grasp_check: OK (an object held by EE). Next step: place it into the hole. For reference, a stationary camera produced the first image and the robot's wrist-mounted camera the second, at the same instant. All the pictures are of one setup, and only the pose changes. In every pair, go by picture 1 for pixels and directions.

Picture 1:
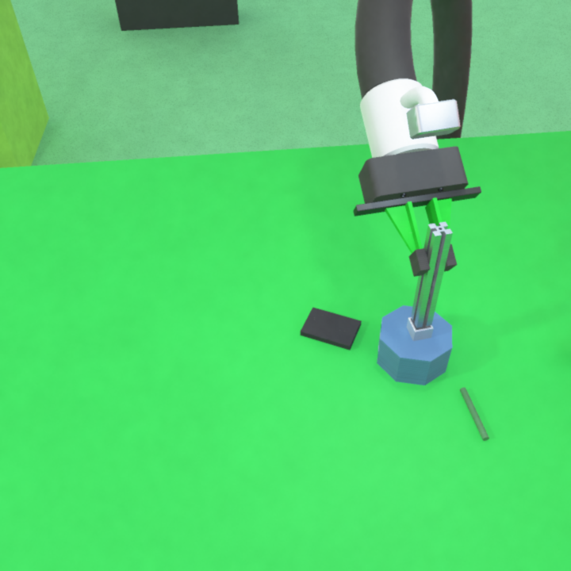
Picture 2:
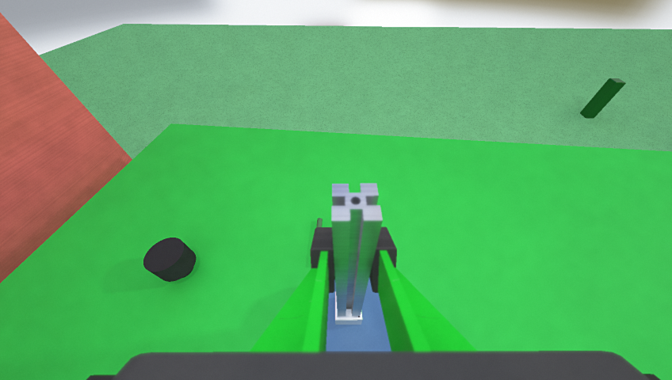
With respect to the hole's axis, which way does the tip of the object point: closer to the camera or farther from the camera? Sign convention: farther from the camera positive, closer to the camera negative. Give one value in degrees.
0
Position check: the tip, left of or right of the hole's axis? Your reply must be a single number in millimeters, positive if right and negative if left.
0.0
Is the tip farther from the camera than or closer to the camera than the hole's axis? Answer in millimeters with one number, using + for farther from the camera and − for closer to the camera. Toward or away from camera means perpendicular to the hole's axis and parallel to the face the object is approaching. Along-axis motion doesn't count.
0.0
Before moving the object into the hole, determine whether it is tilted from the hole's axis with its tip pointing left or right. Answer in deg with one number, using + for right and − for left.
0
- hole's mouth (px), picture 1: (420,322)
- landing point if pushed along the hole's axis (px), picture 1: (420,322)

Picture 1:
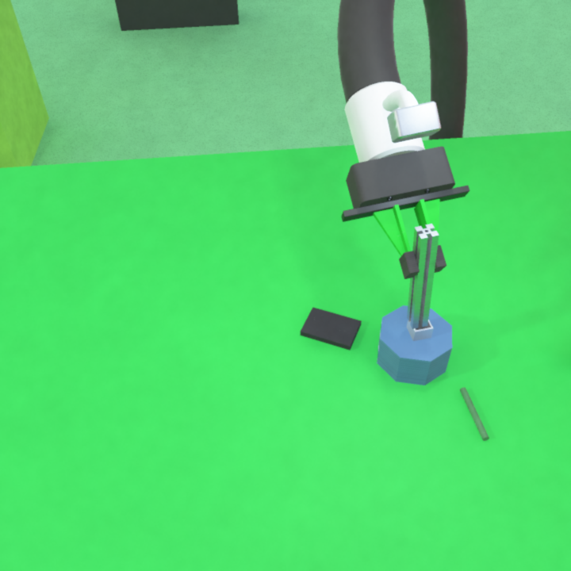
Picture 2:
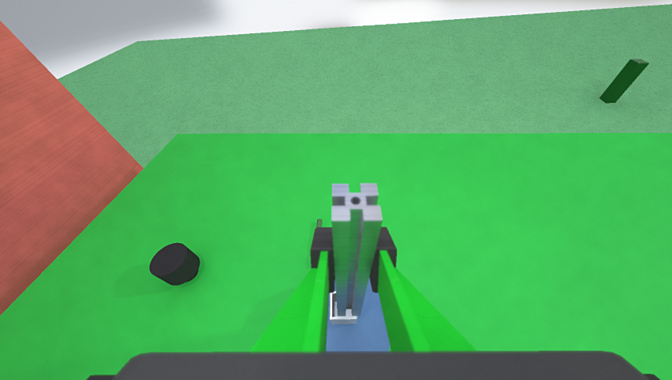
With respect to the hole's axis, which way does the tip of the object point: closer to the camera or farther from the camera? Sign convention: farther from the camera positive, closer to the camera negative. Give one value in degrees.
2
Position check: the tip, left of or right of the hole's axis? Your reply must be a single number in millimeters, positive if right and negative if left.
-3.5
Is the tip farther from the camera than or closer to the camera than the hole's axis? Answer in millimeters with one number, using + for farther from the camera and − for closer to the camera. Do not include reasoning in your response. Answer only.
-1.6
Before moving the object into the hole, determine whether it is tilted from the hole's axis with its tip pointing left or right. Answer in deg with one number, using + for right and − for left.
3
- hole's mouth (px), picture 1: (420,322)
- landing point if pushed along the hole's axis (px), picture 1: (416,323)

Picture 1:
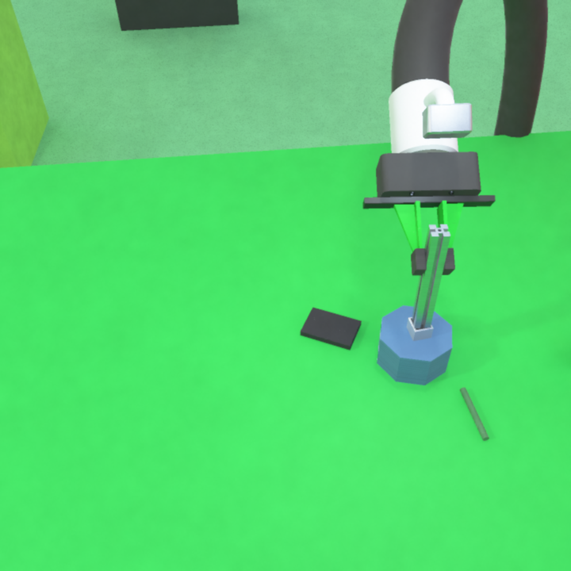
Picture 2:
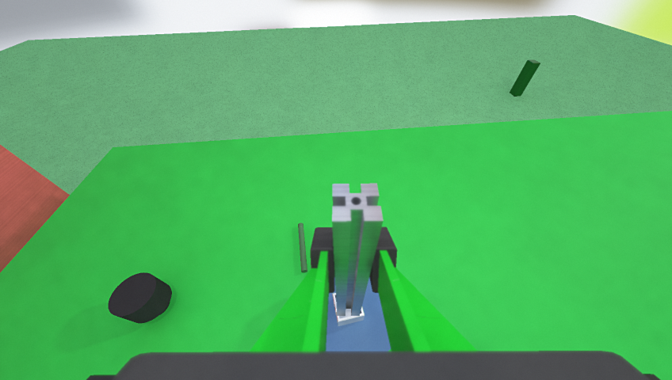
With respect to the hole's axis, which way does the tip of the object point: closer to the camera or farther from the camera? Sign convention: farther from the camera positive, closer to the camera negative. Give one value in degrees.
0
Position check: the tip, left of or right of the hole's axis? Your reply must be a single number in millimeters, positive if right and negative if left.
0.1
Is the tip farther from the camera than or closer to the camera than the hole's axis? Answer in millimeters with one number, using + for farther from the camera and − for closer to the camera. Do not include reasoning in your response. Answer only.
0.1
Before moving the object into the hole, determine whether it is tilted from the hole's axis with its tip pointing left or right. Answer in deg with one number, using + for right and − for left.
0
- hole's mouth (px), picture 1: (420,322)
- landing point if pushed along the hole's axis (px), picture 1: (420,322)
